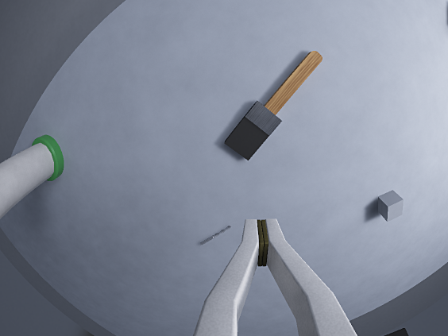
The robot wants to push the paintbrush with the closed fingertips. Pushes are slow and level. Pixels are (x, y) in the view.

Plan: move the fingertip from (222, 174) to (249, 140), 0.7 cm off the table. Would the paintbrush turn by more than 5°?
No
